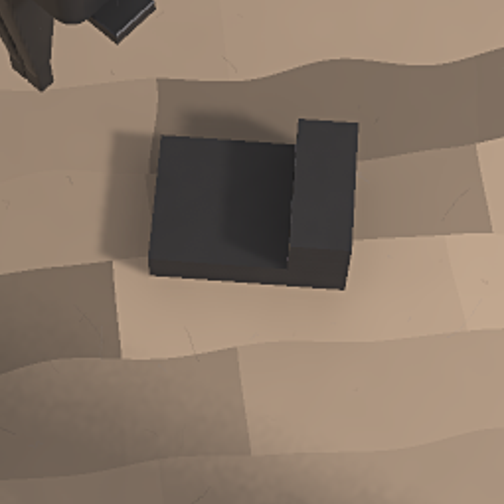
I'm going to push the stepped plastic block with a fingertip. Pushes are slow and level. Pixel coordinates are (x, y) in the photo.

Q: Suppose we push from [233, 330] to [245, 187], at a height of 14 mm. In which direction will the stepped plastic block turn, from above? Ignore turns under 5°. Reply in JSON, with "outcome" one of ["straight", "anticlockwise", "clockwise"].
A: {"outcome": "clockwise"}

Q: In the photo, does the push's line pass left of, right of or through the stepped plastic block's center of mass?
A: Left of it

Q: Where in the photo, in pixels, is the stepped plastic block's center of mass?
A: [271, 207]

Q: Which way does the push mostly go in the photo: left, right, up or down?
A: up
